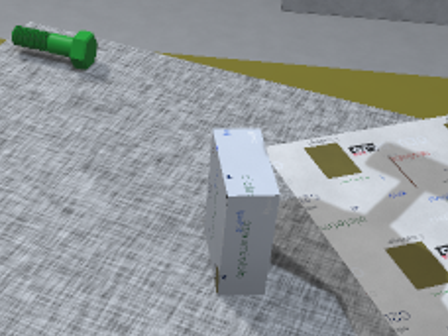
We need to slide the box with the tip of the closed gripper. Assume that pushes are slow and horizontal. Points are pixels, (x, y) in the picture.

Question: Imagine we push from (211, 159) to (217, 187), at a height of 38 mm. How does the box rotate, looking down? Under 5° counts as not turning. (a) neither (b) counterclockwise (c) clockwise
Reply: b
